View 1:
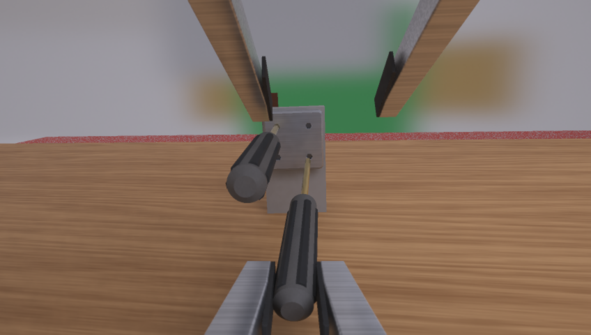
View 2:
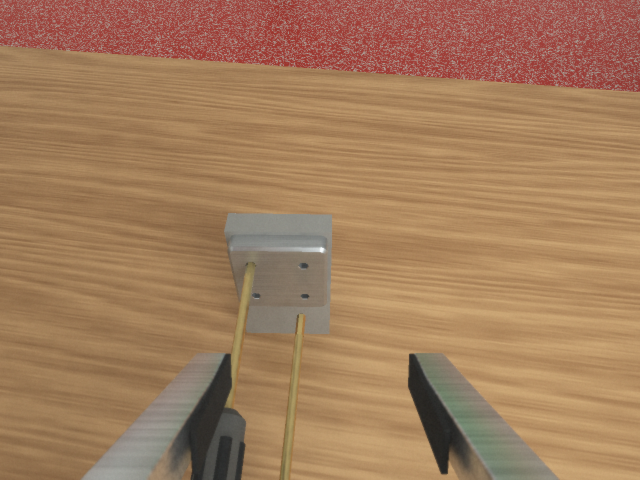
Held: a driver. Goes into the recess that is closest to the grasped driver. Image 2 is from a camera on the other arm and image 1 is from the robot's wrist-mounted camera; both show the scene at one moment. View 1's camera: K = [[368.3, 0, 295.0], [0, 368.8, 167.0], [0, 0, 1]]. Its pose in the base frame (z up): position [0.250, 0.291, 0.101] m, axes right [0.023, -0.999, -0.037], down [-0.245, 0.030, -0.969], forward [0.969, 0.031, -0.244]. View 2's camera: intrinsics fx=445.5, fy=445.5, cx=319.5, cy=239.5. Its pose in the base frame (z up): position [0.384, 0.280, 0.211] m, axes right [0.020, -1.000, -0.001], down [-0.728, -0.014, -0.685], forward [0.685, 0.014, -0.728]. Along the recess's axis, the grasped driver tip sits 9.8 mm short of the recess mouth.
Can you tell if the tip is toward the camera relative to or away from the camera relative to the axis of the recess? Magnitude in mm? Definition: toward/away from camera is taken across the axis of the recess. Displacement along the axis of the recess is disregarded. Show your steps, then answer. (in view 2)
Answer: View 2: tip at (301, 315), recess at (304, 296)
View 1: tip at (308, 160), recess at (309, 156)
Let g be the gap along the axis, d the offset away from view 2's camera, and s the offset to the right in view 2
s ≈ -1.1 mm
In view 2 it looks 8.1 mm out along the axis: 0.81 g + 0.59 d = 8.1
In view 1 it looks 2.3 mm out along the axis: 0.22 g + 0.97 d + 0.09 s = 2.3
Solving: g = 9.8 mm, d = 0.2 mm
=> away, 0.2 mm

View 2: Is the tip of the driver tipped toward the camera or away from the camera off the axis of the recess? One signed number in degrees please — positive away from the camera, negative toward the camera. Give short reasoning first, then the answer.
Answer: If it were straight, the driver would be seen about 56° from end-on
It's seen about 63° from end-on
Its back end leans 63 - 56 = 7° away from the camera, so its tip points toward the camera
=> -7

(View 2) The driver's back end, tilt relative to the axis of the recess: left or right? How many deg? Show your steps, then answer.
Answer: Tip at (301, 315)
50 mm back along its center line: (289, 435)
If it were straight, that would be at (294, 430)
The difference has a component of 5.5 px left
At about 2.71 px/mm, that's 5.5 / 2.71 = 2.0 mm
Its back end leans asin(2.0 / 50) = 2° that way, so its tip points right
=> left, 2°

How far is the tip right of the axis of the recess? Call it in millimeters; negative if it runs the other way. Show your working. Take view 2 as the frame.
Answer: Tip at (301, 315), recess at (304, 296)
Gap along the axis ≈ 9.8 mm
Pushed straight in, it lands at (302, 297)
Its miss has a component of 2.3 px left
Scale that way ≈ 2.19 px/mm
Offset = 2.3 / 2.19 = 1.1 mm
=> -1.1

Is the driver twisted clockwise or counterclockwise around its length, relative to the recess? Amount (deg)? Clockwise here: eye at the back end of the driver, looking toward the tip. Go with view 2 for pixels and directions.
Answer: Hard to tell from this view: probably between 29° clockwise and 14° counterclockwise. I'd look again from closer, or from another side.

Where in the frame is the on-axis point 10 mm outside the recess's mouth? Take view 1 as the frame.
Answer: (309, 159)

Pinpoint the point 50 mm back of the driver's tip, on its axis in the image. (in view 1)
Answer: (304, 190)

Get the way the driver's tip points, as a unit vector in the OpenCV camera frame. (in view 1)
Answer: [0.07, -0.35, 0.94]

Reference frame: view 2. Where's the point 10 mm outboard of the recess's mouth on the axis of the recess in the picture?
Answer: (303, 315)

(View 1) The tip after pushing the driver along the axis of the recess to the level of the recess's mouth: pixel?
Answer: (307, 157)
